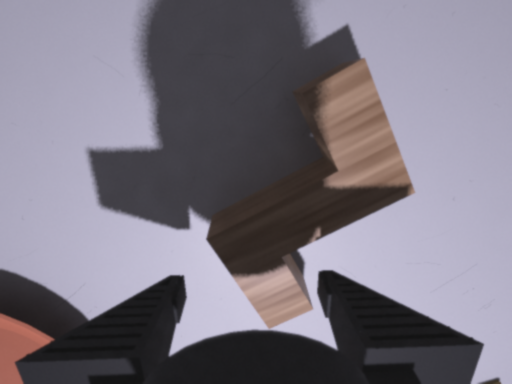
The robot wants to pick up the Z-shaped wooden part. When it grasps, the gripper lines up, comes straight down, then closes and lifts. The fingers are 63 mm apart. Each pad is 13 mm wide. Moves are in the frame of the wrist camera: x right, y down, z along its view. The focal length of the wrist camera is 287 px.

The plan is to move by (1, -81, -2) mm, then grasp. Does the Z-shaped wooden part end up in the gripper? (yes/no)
no
